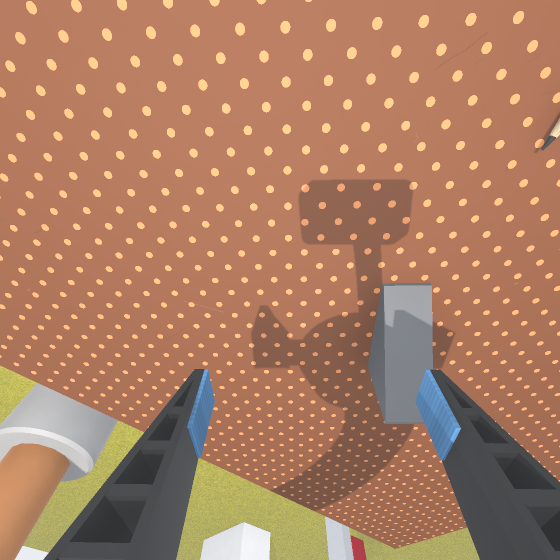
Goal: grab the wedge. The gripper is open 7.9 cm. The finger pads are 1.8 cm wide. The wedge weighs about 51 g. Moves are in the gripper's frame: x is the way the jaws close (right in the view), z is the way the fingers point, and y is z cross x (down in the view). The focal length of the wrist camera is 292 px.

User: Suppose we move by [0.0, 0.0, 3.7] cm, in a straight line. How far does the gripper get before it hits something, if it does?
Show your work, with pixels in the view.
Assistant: Path of the gripper's tip: [314, 385] to [308, 322]
Height above the table: 8.4 cm to 4.6 cm
Nothing is in the way.
Answer: All the way
